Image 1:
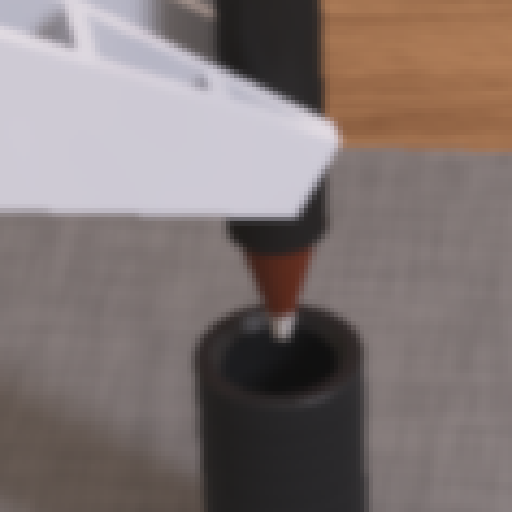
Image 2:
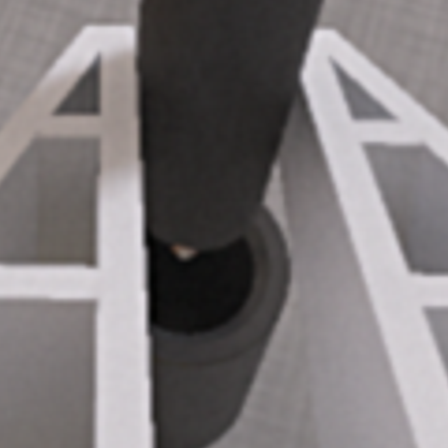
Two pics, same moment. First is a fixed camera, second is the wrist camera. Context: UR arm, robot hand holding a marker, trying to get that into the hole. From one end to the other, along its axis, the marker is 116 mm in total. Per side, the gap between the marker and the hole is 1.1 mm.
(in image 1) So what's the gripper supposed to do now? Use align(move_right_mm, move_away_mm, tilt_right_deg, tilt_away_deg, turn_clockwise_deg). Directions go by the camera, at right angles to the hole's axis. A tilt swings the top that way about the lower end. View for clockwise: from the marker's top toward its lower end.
align(-0.6, -0.6, 0, 0, 0)
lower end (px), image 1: (282, 336)
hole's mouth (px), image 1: (278, 352)
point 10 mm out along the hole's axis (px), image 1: (276, 298)
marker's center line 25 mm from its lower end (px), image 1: (276, 199)
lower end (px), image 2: (183, 249)
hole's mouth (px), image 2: (186, 262)
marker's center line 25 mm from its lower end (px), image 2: (199, 166)
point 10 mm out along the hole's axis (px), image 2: (192, 232)
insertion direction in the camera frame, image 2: [0.01, 0.51, 0.86]
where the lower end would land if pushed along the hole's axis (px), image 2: (182, 257)
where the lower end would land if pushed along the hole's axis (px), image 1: (282, 349)
